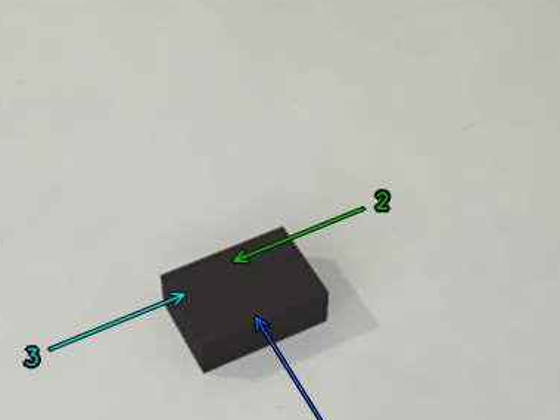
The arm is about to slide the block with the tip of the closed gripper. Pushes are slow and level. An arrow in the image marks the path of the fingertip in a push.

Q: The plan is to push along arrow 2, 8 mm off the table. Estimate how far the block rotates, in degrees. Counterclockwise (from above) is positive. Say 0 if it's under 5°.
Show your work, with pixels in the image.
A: The push goes from (363, 208) to (234, 260).
In the image, it goes mostly left.
The center of mass is at (244, 298).
The push's line passes above the center of mass.
Pushing left, above the center of mass, turns it counterclockwise.
Answer: 46
